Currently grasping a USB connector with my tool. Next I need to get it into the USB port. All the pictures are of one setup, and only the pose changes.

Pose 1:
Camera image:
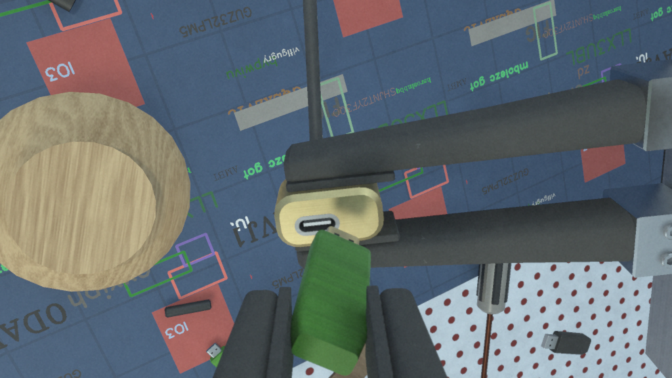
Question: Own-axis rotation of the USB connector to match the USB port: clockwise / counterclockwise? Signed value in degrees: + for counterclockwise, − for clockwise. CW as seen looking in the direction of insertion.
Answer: +30
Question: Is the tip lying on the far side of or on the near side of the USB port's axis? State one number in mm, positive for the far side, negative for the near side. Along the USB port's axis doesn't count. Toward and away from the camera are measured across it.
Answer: +0.8
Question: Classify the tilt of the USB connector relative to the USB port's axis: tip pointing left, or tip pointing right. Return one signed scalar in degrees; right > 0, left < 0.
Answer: +5
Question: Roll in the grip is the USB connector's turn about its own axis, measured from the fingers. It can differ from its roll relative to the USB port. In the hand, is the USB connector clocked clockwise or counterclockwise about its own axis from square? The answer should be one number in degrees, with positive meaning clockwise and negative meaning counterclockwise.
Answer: +24
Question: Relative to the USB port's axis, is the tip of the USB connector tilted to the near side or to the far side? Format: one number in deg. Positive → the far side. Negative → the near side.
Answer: -1
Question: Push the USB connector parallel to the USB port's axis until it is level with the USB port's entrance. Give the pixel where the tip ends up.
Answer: [342, 227]
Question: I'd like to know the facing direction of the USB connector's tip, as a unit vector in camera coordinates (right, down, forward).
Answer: [0.08, -0.37, 0.93]

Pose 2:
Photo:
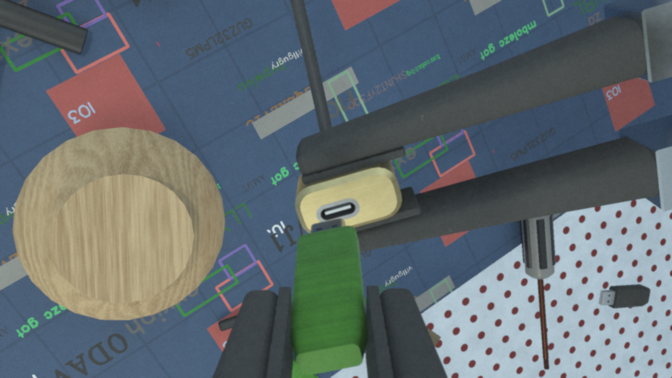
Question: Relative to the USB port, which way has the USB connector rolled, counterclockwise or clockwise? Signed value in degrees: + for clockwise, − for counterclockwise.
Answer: +3
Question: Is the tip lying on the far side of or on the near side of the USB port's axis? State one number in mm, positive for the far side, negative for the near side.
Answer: -0.5
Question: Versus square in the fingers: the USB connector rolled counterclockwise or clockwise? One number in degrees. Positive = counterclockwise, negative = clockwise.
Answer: +13
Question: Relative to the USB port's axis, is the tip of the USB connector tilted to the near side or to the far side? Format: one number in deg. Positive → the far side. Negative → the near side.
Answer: -6
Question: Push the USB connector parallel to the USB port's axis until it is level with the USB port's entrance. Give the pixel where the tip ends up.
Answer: [327, 209]
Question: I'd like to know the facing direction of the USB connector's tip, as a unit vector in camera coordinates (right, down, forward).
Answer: [-0.02, -0.45, 0.90]

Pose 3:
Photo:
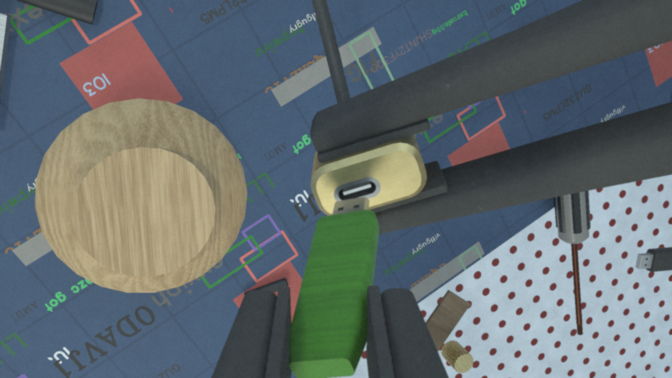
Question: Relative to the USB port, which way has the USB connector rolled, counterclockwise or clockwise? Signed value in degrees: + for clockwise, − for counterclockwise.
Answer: +2
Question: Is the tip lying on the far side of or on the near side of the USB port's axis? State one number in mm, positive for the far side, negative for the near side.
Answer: +1.7
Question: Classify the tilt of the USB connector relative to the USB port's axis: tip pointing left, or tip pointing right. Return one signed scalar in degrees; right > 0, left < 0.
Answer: +7
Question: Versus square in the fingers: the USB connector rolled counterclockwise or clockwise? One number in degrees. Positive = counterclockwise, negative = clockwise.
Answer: +18
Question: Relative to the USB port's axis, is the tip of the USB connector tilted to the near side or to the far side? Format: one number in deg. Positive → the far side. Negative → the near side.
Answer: -13
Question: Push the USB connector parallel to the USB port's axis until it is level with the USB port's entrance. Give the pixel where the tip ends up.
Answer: [351, 197]
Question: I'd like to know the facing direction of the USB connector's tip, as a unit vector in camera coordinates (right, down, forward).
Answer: [0.14, -0.61, 0.78]

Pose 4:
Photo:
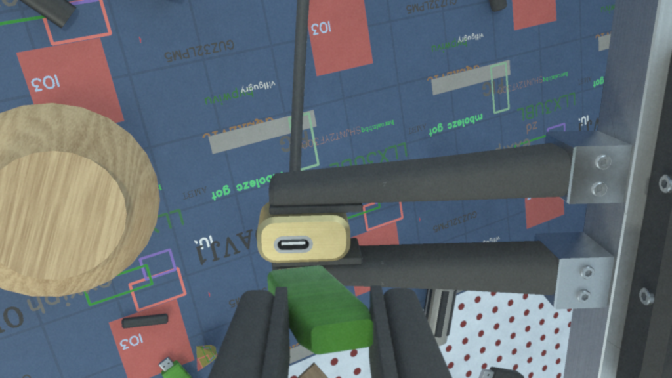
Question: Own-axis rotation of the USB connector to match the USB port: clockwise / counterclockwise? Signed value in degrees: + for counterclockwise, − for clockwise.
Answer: 0
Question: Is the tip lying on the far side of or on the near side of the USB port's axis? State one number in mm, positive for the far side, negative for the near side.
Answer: -3.4
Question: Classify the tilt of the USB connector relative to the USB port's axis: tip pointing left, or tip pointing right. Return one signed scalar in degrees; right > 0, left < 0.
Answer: -12
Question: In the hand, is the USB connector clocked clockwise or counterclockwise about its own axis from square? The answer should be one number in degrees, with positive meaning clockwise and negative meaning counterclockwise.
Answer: -2
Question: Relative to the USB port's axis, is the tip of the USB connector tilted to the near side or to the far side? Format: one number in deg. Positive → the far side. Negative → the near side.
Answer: +13
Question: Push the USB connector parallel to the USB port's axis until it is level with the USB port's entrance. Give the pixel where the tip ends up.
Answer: [291, 233]
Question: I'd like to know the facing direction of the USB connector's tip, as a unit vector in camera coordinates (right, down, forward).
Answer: [-0.27, -0.09, 0.96]

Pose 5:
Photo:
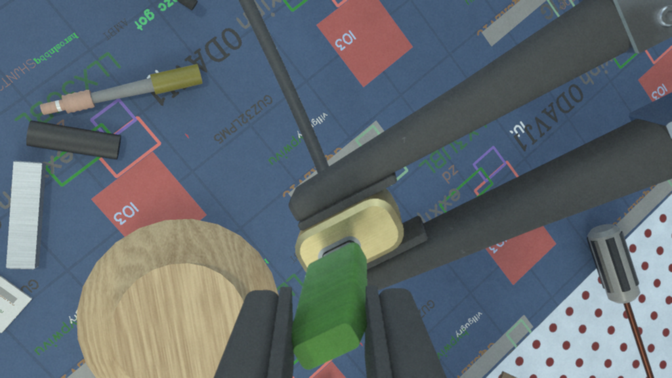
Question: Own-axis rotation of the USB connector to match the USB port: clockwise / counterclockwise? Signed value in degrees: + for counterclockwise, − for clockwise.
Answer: 0
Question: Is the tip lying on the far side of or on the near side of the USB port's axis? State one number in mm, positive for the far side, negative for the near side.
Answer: 0.0
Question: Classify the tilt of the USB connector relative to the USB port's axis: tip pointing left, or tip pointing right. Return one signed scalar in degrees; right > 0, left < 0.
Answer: 0
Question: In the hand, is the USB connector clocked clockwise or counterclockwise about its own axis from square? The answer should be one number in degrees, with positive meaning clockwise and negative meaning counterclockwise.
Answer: -28
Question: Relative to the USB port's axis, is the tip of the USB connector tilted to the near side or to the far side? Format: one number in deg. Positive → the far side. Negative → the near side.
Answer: 0
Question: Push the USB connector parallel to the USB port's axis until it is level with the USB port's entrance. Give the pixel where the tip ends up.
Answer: [338, 251]
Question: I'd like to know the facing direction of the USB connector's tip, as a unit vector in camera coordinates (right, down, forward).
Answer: [0.05, -0.24, 0.97]

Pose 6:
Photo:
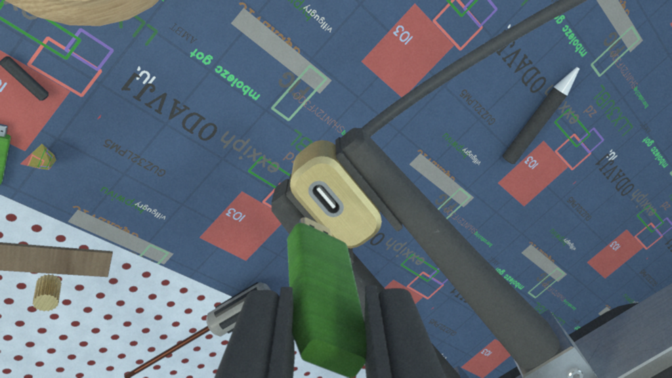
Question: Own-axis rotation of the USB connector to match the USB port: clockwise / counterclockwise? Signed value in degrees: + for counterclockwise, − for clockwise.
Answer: -21
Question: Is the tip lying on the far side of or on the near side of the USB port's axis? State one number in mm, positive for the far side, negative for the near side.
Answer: +2.7
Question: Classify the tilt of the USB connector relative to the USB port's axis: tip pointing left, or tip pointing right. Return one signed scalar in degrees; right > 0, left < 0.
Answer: -5
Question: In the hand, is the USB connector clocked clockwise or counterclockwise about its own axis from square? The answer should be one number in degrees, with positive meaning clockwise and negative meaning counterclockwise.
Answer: +31
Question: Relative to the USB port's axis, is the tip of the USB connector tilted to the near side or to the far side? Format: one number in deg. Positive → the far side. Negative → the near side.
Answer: -5
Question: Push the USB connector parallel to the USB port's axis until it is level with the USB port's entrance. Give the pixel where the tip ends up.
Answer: [315, 208]
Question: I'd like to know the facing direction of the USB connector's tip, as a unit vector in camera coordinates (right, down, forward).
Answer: [-0.10, -0.43, 0.90]

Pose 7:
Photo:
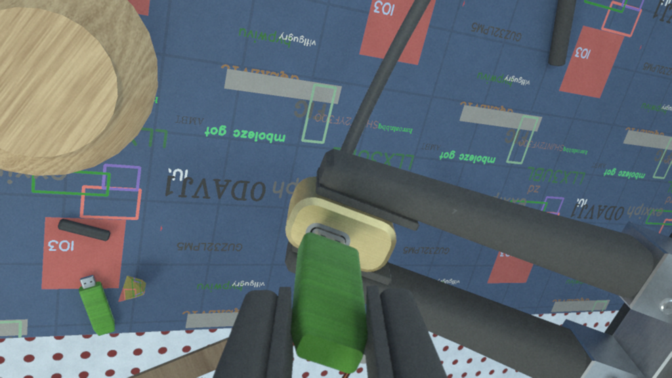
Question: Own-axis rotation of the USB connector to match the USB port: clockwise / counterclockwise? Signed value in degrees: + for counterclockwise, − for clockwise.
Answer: 0
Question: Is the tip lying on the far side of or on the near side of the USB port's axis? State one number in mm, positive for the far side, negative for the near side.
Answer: -0.2
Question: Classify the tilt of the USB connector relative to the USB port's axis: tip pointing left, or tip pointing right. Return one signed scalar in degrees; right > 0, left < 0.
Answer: 0
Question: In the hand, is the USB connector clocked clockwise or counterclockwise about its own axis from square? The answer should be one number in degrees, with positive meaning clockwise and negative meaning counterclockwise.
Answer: +22
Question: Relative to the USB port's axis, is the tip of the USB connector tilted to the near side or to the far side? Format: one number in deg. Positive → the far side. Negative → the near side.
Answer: 0
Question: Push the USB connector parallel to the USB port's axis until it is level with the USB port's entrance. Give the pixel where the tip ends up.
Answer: [328, 236]
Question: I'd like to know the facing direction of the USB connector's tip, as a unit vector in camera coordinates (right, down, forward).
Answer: [-0.02, -0.35, 0.93]

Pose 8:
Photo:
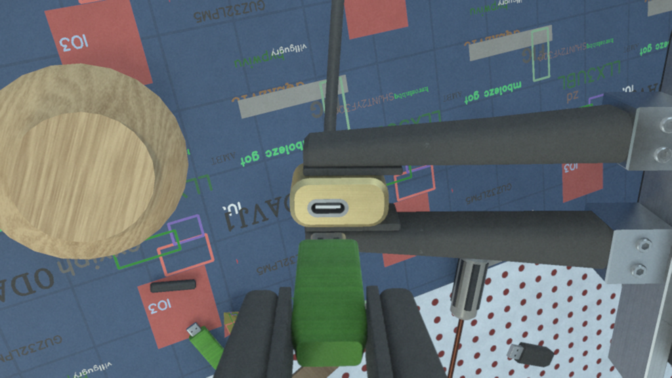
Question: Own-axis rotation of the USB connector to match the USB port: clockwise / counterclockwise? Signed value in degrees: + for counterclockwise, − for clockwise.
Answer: 0
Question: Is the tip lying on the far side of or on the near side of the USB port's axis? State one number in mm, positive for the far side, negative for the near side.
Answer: 0.0
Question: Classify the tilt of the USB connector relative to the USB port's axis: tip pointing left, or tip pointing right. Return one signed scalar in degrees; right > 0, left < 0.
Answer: 0
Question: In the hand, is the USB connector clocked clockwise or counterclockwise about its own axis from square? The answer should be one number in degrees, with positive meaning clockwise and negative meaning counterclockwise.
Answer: 0
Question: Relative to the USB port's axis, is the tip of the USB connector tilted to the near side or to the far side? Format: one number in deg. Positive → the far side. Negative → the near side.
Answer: 0
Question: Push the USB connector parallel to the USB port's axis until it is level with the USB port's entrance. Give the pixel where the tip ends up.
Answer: [328, 208]
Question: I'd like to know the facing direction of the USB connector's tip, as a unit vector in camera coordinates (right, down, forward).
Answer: [-0.02, -0.35, 0.93]
